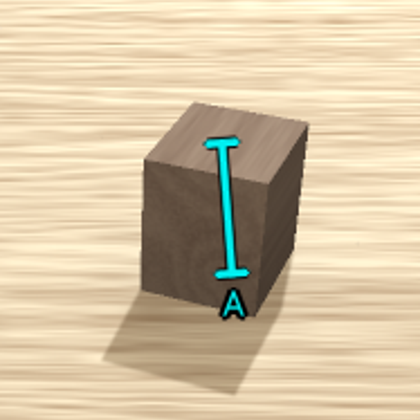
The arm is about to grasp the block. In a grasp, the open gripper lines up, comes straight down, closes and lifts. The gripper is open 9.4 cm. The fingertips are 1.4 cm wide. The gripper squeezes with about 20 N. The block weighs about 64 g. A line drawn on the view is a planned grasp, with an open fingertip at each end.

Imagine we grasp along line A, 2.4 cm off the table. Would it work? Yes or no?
Yes
